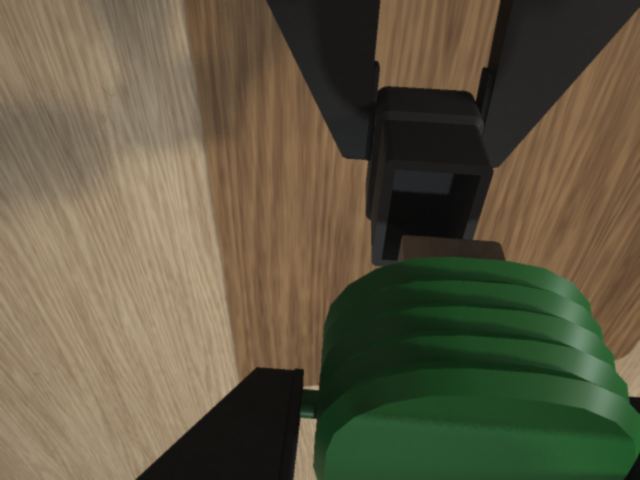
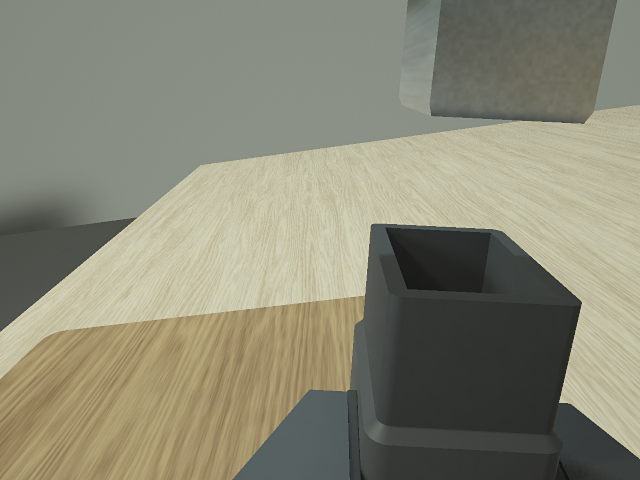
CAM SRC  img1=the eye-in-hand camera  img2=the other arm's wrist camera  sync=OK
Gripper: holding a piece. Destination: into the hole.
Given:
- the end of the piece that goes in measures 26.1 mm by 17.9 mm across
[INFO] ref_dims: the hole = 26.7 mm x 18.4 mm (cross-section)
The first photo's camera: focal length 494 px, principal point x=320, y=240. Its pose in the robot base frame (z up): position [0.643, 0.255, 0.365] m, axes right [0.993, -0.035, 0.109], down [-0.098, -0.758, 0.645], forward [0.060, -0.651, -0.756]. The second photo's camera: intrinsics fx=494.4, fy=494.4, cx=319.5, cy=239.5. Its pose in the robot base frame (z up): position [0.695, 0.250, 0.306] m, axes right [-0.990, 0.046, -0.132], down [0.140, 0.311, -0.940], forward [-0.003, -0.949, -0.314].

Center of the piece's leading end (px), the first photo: x=436, y=284
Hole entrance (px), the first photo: x=427, y=220
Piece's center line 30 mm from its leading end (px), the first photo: x=457, y=423
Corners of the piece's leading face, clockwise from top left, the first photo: x=403, y=234, x=495, y=241, x=465, y=327, x=387, y=321
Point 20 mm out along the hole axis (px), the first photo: x=436, y=282
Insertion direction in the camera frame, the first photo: [0.07, -0.65, 0.75]
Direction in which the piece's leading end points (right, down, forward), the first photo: [0.07, -0.65, 0.76]
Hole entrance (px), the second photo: x=456, y=256
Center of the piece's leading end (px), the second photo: x=476, y=112
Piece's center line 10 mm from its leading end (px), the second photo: x=487, y=32
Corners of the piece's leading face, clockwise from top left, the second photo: x=401, y=104, x=508, y=110, x=583, y=123, x=431, y=116
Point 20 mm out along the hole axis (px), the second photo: x=475, y=117
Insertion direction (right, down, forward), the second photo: [-0.05, 0.95, 0.31]
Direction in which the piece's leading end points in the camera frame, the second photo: [-0.05, 0.95, 0.31]
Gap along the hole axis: 21 mm
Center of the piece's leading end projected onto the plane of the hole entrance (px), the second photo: x=456, y=255
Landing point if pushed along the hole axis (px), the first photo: x=427, y=221
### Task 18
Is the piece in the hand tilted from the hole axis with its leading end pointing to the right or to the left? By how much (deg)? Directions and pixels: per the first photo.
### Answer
0°
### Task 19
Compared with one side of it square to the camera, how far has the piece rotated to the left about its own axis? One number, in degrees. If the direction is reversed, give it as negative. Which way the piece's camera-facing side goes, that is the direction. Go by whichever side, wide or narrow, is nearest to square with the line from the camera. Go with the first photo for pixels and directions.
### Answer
-16
